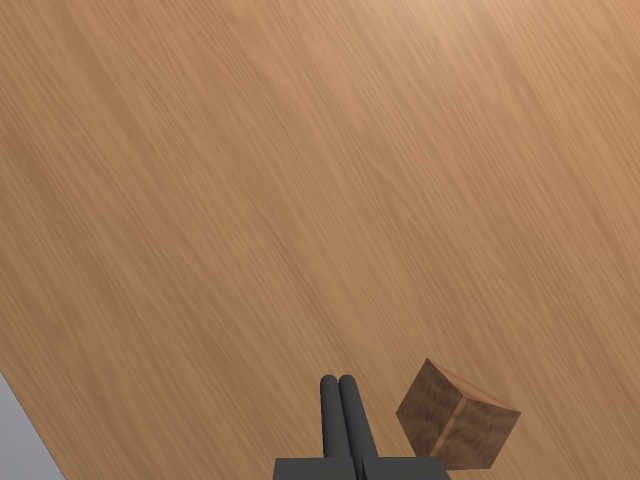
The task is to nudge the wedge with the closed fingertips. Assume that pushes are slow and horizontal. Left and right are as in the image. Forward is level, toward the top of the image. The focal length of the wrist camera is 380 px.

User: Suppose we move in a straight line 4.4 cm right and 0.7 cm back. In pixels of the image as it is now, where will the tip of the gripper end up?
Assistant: (449, 403)

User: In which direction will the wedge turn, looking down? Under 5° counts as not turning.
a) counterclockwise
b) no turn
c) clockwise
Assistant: c

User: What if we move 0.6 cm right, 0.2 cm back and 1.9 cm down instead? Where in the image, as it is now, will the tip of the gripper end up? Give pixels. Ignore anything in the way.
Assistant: (347, 374)

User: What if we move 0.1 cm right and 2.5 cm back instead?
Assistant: (339, 448)

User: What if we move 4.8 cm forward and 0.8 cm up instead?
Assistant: (339, 264)

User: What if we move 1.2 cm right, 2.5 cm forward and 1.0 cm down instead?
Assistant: (364, 315)
